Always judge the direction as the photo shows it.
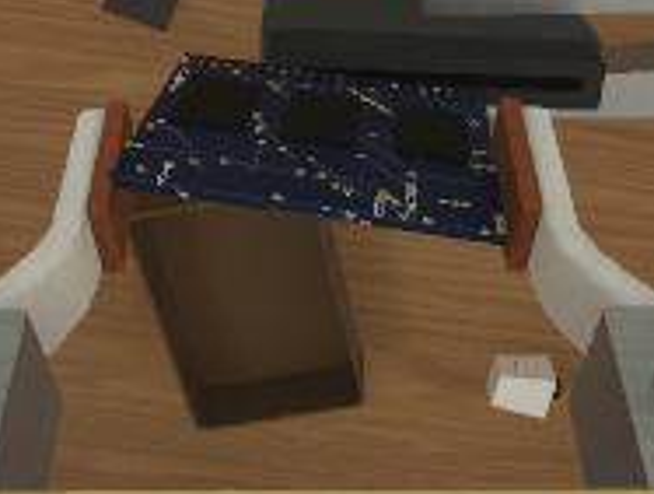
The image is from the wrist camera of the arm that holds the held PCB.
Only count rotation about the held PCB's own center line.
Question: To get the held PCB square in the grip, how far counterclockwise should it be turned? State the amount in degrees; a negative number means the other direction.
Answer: 6
